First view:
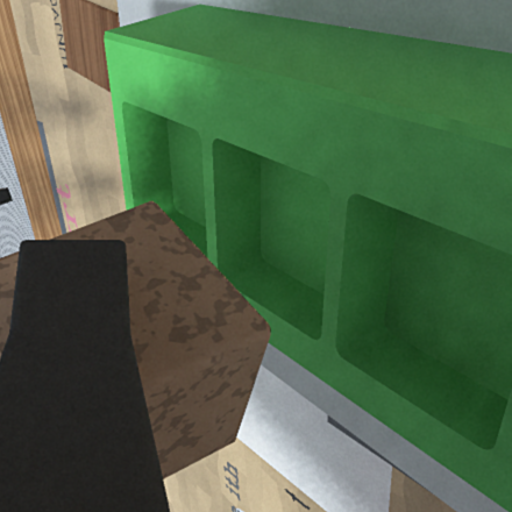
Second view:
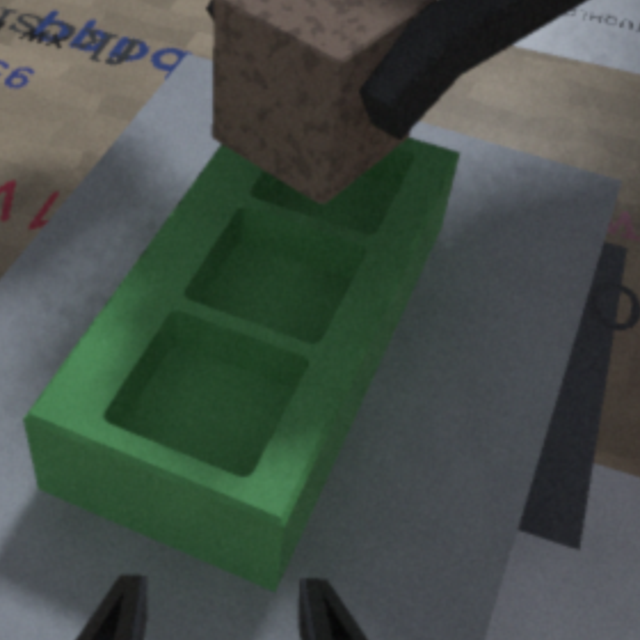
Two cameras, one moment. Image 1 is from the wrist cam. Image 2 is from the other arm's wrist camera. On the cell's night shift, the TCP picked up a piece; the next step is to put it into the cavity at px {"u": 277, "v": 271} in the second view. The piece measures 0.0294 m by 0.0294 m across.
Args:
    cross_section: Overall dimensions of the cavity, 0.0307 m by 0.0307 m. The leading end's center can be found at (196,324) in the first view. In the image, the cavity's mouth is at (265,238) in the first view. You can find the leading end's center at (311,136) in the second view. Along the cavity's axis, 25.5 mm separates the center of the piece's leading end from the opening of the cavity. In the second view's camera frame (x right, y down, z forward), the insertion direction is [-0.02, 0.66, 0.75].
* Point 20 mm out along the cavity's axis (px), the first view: (173,276)
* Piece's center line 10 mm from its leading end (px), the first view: (141,349)
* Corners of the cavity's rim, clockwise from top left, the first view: (211,135), (331,183), (320,344), (217,277)
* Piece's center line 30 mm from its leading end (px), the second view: (325,6)
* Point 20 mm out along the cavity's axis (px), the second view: (283,202)
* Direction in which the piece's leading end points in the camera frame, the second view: [-0.02, 0.66, 0.75]
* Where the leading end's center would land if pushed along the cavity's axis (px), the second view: (301,227)
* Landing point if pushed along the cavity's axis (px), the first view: (322,267)
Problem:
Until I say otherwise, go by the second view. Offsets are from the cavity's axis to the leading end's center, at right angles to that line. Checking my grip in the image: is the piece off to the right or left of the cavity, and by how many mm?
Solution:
Right, 4.3 mm
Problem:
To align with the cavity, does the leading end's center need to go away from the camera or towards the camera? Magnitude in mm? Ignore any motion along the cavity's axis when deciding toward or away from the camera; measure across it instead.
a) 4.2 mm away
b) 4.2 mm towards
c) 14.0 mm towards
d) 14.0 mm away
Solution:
c
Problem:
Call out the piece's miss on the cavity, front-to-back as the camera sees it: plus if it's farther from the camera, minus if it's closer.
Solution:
+14.0 mm
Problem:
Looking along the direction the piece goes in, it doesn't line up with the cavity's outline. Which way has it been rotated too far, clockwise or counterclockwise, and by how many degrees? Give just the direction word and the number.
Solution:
clockwise 18
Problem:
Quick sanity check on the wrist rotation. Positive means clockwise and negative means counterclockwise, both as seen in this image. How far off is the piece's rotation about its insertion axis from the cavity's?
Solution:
18°
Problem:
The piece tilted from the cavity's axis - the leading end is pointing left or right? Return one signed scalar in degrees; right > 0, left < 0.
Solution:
0
